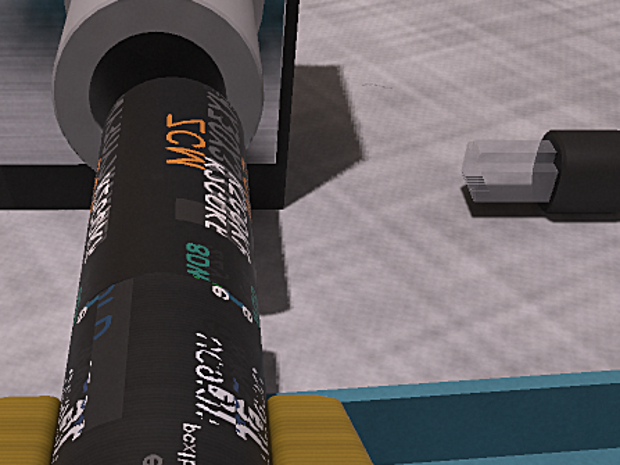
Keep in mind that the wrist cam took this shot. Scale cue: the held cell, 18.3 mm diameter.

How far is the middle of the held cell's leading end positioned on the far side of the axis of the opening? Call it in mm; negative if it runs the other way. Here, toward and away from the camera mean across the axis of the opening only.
1
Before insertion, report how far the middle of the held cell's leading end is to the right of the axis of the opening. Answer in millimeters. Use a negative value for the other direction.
2
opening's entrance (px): [157, 100]
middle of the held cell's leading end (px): [173, 144]
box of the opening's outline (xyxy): [89, 32, 226, 162]
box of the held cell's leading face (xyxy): [102, 76, 244, 205]
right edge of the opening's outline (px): [226, 105]
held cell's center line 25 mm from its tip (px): [169, 258]
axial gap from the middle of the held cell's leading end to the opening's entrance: 11 mm
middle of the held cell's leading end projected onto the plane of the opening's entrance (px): [174, 106]
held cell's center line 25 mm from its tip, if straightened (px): [169, 257]
